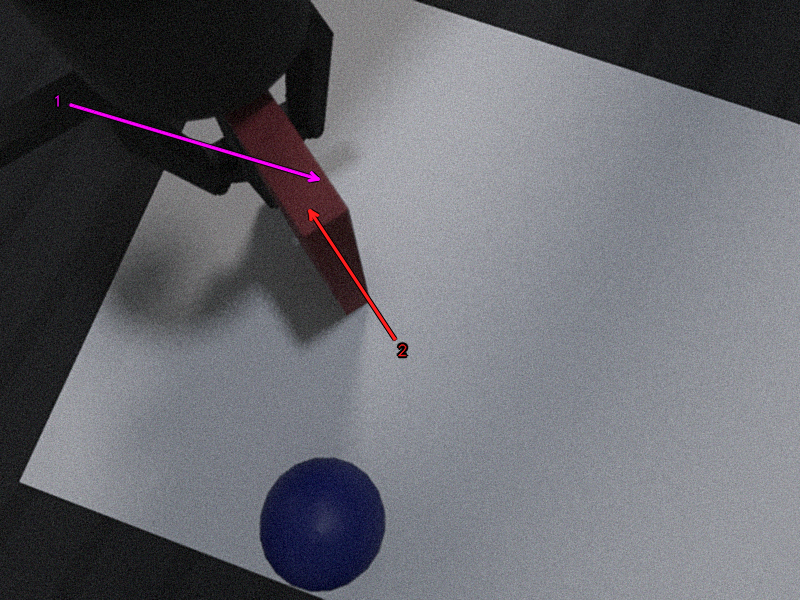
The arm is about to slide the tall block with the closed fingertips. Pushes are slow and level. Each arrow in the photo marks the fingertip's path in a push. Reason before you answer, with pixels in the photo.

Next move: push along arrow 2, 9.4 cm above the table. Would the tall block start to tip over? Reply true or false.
Center of mass: (316, 232)
Path: (394, 338) to (309, 210)
The push is 9.4 cm up, and the edge of the base is 2.0 cm past the center of mass.
Tipping takes table friction over about 0.2, and most tables have more.
Answer: true
